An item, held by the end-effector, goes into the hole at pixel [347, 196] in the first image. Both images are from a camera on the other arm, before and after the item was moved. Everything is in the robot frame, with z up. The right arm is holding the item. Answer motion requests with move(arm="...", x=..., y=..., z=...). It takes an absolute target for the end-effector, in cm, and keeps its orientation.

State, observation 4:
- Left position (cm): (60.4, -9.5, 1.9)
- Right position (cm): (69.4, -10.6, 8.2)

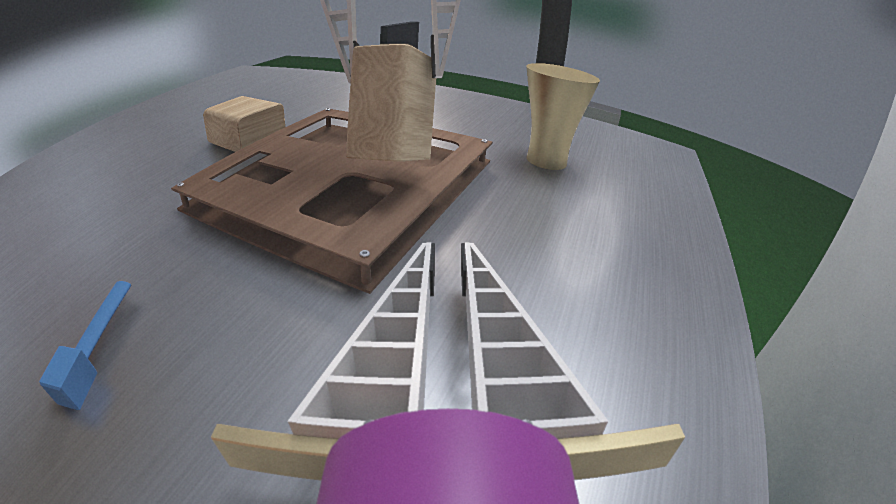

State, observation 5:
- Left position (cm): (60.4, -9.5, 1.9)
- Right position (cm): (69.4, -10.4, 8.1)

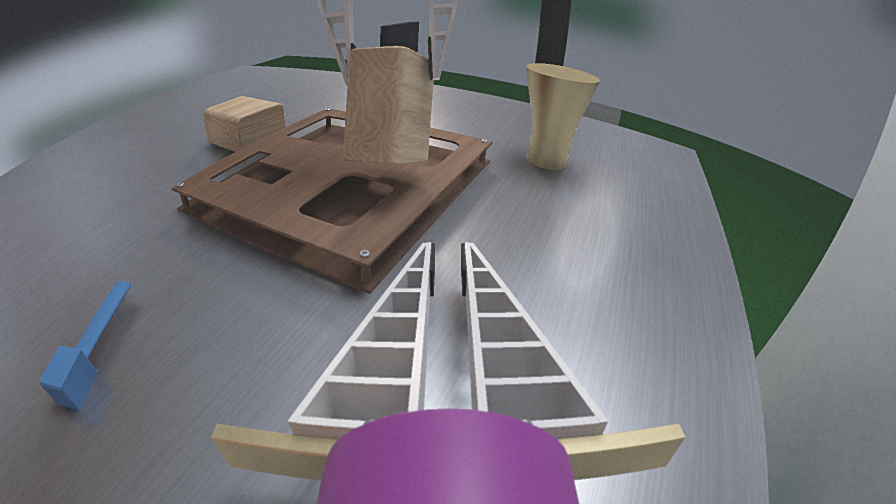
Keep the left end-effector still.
move(arm="left", x=60.4, y=-9.5, z=1.9)
